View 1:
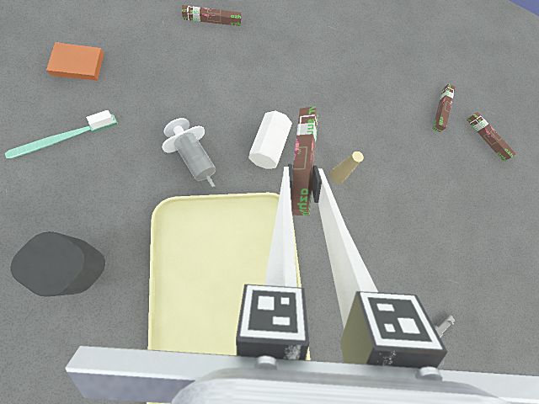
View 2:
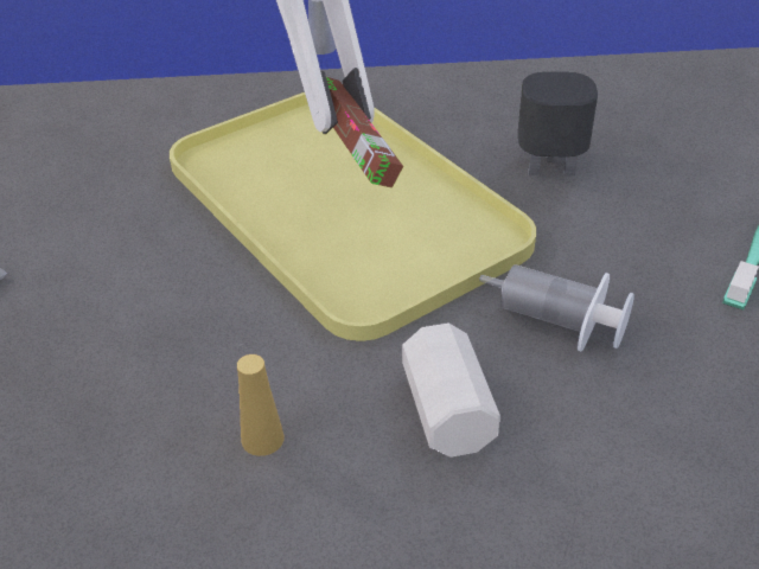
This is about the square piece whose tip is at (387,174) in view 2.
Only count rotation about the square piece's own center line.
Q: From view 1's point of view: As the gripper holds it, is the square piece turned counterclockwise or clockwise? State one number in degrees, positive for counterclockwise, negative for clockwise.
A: 19
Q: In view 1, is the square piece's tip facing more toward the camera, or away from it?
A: away
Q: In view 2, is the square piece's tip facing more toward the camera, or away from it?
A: toward
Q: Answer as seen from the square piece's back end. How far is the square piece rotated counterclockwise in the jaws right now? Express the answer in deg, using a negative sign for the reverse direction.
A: 19
